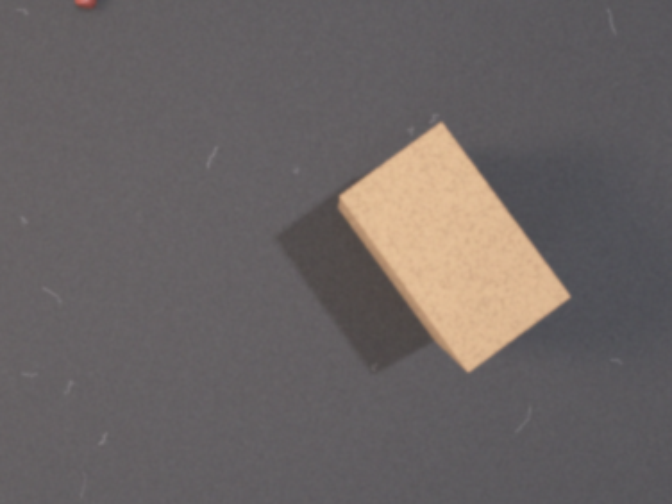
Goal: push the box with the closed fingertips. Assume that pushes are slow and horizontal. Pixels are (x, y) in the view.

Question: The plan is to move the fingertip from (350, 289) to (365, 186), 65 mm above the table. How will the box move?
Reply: It slides, and turns clockwise by about 20° (seen from above).
